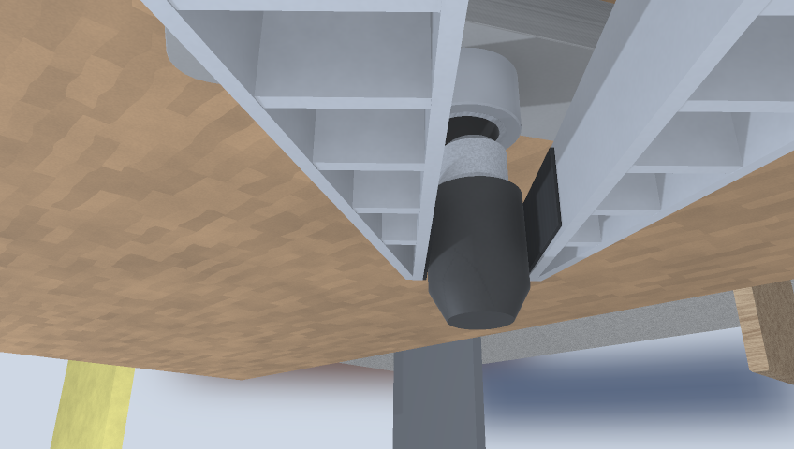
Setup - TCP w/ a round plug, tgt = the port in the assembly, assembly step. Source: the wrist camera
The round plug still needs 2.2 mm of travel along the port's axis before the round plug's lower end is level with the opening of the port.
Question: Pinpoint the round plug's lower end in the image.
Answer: (471, 147)
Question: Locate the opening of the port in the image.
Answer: (463, 134)
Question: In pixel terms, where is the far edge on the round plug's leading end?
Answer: (471, 159)
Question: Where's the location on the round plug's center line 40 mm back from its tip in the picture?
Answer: (479, 306)
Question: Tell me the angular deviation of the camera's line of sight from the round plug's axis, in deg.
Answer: 59°
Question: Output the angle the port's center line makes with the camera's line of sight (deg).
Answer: 60°
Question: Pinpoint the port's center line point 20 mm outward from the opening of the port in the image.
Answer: (466, 211)
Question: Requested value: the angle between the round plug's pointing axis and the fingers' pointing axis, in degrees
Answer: 87°
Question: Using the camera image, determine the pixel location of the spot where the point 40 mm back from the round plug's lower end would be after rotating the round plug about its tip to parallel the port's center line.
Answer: (477, 308)
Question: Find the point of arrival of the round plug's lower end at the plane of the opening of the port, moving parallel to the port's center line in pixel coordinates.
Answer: (470, 139)
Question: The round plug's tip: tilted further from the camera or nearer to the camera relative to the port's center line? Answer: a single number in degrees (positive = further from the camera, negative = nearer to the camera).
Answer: 2
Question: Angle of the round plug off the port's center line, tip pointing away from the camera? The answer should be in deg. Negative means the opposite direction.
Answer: 2
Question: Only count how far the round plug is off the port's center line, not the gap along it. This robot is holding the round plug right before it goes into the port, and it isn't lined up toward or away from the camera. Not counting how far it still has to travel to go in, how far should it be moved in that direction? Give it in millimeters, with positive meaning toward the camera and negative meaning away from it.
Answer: +2.4 mm
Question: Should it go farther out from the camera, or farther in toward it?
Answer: Farther in toward the camera, 2.4 mm.
